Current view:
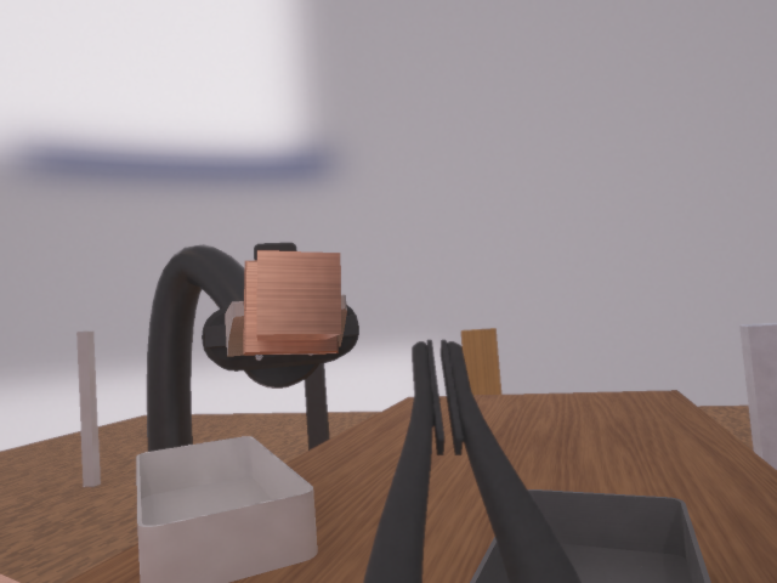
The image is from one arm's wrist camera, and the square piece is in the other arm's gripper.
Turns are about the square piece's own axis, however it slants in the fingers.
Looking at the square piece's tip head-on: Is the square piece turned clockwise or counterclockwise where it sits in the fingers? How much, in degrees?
4.2° clockwise
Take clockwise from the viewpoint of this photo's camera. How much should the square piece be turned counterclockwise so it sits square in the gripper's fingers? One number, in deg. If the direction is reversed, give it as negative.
4.2
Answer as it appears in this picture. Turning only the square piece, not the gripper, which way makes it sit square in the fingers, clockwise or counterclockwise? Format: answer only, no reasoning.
Counterclockwise
